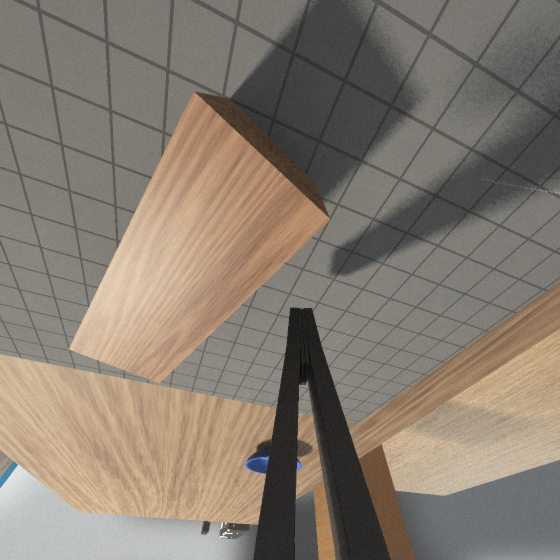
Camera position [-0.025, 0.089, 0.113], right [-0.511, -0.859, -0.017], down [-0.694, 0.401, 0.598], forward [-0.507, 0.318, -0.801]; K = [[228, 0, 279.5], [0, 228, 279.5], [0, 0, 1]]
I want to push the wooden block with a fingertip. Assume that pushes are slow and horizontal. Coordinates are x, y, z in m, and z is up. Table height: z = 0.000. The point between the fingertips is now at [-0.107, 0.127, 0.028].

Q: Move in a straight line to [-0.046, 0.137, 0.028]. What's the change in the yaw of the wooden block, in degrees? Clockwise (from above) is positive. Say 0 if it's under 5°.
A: -27

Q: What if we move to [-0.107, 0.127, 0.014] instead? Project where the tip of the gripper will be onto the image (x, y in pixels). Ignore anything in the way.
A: [298, 301]

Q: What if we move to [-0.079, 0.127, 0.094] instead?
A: [260, 455]
